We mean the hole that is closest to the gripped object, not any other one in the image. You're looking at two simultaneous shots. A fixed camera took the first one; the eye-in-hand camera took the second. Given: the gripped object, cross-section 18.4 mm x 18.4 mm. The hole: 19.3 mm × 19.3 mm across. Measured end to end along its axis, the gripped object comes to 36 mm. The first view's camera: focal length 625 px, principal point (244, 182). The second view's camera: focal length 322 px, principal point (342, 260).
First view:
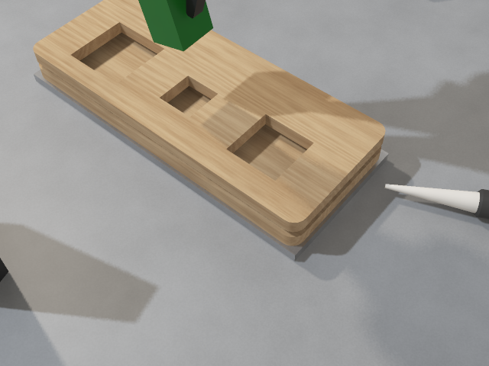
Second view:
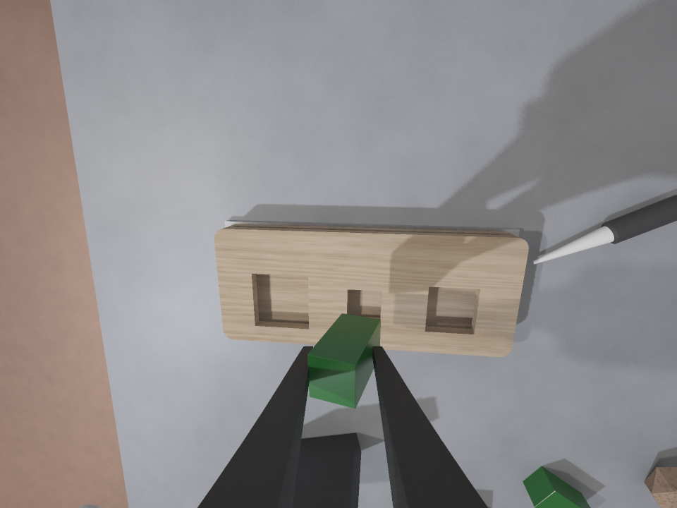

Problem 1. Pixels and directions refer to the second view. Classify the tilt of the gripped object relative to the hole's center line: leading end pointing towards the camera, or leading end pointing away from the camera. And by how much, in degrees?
Towards, 2°

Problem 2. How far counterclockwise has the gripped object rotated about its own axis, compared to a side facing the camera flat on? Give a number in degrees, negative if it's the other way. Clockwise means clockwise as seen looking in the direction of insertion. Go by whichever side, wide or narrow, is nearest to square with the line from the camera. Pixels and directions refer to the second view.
27

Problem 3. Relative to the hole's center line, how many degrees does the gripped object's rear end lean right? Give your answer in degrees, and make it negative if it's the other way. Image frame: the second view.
-14

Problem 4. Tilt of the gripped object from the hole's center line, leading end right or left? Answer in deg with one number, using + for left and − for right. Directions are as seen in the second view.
-14

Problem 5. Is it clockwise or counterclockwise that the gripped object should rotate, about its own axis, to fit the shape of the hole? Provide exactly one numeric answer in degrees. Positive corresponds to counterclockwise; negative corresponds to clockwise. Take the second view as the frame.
-1

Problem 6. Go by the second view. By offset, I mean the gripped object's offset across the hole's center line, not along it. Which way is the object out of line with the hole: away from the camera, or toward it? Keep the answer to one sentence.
It is out of line toward the camera.

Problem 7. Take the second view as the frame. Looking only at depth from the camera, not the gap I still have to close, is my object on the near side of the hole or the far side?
It's on the near side.
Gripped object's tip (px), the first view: (183, 35)
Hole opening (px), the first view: (188, 95)
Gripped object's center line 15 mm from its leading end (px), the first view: (173, 3)
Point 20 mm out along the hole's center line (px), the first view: (185, 62)
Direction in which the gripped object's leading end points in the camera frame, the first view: [0.21, 0.70, 0.68]
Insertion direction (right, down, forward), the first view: [0.01, 0.61, 0.79]
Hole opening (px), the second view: (364, 306)
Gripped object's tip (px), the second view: (360, 334)
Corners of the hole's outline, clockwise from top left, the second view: (347, 289), (381, 291), (380, 322), (346, 320)
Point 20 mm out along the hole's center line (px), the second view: (362, 322)
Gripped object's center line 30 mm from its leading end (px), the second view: (337, 371)
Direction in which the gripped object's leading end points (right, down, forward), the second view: [0.35, -0.27, 0.90]
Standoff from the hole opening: 34.4 mm
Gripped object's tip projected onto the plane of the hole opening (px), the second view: (364, 304)
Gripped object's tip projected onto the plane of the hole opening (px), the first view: (190, 94)

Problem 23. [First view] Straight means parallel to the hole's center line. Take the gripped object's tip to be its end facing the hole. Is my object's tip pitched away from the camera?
No.

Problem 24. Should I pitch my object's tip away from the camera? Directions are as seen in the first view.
Yes.
